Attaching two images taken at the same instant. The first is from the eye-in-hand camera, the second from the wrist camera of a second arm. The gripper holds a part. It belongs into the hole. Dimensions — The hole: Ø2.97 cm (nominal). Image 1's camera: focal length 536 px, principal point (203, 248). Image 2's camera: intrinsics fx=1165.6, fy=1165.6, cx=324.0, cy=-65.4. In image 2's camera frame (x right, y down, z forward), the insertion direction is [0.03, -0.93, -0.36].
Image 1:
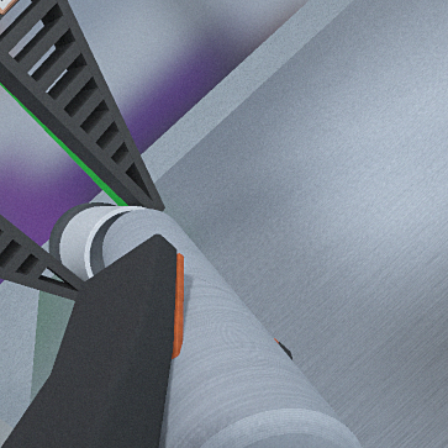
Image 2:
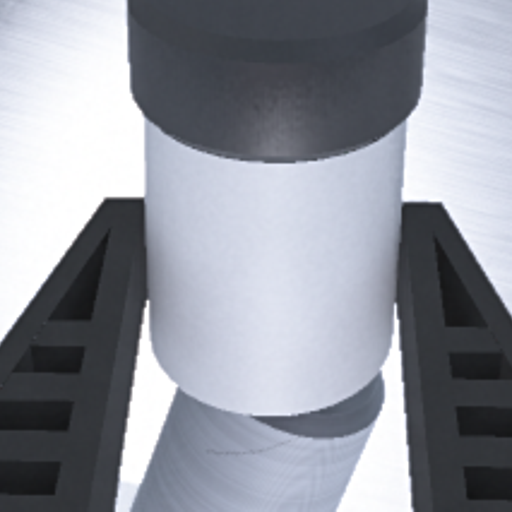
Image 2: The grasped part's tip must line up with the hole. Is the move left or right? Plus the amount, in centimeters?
Left, 0.35 cm
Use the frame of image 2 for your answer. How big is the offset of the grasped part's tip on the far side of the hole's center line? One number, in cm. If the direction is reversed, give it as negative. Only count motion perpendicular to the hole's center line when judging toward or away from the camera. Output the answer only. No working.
0.00
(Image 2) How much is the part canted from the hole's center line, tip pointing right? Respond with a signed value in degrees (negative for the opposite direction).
17
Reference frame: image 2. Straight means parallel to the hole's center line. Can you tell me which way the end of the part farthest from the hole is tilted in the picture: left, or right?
Left
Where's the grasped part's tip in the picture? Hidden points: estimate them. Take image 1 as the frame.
(144, 248)
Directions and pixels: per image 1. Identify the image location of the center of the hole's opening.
(133, 255)
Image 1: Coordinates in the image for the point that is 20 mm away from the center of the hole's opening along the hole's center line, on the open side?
(157, 261)
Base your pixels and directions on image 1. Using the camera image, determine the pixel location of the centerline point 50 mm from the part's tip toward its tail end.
(173, 306)
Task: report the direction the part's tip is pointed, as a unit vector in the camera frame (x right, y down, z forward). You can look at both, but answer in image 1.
[-0.24, -0.28, 0.93]
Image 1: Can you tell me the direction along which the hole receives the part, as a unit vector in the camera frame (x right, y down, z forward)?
[-0.46, -0.07, 0.89]
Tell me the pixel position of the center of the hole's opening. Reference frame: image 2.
(271, 327)
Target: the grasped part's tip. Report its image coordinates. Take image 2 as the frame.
(297, 349)
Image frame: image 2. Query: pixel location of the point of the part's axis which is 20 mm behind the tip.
(250, 462)
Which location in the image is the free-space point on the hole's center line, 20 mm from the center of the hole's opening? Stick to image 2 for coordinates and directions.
(269, 444)
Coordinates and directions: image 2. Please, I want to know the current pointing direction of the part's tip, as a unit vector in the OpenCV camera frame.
[0.33, -0.89, -0.30]
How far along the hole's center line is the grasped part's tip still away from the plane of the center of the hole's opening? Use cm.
0.36 cm
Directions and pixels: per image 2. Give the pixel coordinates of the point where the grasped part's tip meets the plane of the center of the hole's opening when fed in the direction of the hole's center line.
(297, 328)
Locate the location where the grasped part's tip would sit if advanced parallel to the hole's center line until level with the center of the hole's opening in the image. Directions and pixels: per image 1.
(140, 247)
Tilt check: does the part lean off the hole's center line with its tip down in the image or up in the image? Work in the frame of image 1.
Up
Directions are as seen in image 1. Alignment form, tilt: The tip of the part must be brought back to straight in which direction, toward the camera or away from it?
The tip must be brought back 10° toward the camera.
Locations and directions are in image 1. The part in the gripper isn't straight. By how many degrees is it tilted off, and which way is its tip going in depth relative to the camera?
10°, tip away from the camera
